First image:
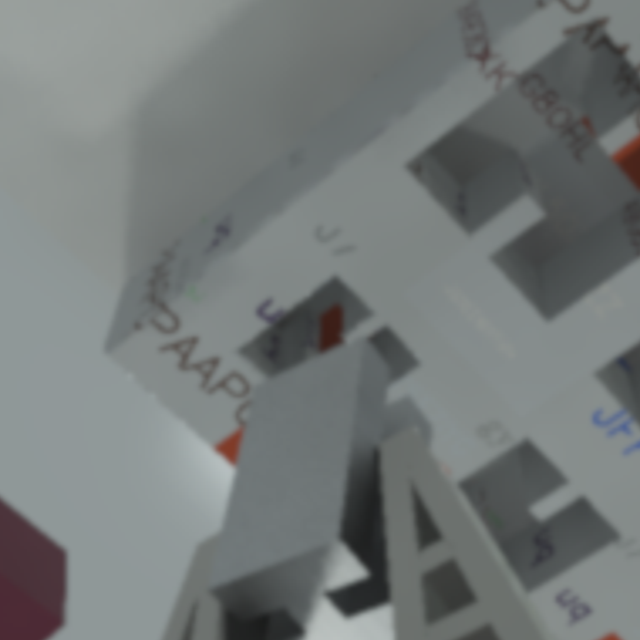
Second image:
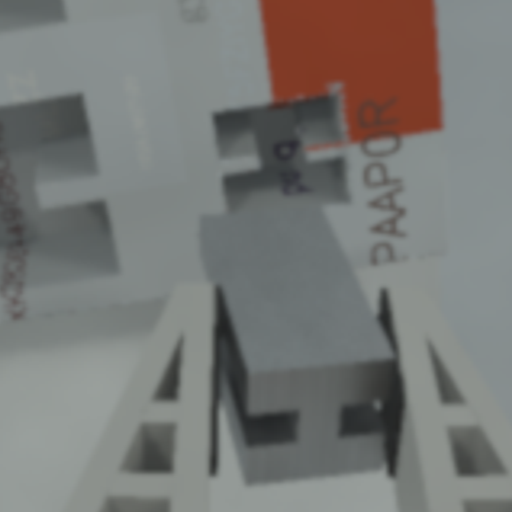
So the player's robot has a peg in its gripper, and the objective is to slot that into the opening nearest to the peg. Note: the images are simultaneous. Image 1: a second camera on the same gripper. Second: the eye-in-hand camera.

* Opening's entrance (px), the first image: [329, 356]
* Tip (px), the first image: [343, 406]
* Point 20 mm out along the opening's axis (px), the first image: [326, 439]
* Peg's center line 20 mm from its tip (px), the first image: [328, 515]
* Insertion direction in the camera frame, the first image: [0.08, -0.55, 0.83]
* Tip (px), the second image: [259, 263]
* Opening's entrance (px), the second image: [282, 159]
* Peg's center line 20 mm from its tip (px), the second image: [290, 347]
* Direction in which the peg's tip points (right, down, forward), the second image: [-0.16, -0.46, 0.87]
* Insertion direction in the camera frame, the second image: [-0.06, -0.48, 0.87]
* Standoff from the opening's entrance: 22 mm
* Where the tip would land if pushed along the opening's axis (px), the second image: [245, 185]
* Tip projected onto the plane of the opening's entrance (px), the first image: [345, 317]

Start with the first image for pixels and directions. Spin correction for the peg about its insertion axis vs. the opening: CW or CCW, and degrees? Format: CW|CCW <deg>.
CCW 9

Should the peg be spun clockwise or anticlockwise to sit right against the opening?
anticlockwise

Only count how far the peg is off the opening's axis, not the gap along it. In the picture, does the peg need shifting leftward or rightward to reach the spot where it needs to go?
It needs shifting leftward.

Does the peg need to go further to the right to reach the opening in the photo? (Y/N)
N

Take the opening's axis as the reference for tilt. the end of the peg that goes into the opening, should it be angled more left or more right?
left

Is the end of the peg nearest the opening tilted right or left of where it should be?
right

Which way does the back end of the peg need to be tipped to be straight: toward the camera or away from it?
The back end needs to be tipped toward the camera.

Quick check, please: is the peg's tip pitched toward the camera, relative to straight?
Yes

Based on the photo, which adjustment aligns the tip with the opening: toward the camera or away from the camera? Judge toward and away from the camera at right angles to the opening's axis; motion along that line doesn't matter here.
Away
